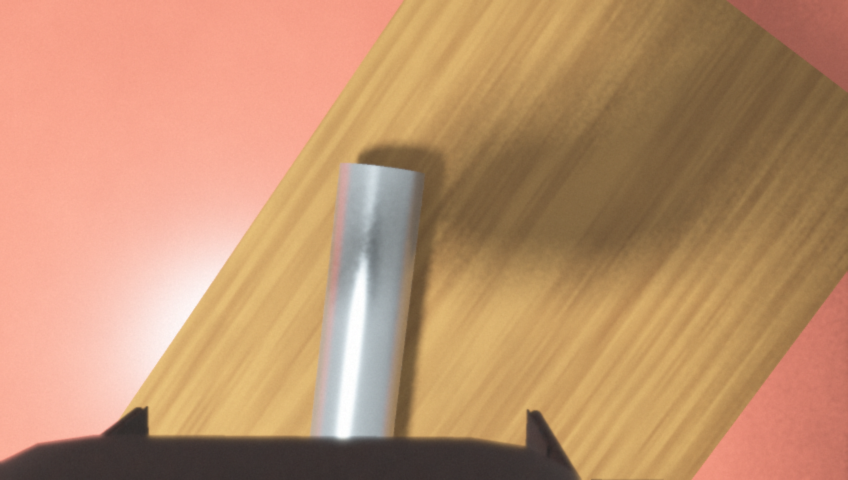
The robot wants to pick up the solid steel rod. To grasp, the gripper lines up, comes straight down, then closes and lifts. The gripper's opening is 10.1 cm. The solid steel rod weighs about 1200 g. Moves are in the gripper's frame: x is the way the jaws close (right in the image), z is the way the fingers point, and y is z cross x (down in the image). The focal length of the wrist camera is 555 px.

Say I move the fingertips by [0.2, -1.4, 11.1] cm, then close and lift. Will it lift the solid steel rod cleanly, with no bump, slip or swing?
Yes.

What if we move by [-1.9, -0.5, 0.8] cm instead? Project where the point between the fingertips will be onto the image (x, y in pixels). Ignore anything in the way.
[274, 406]
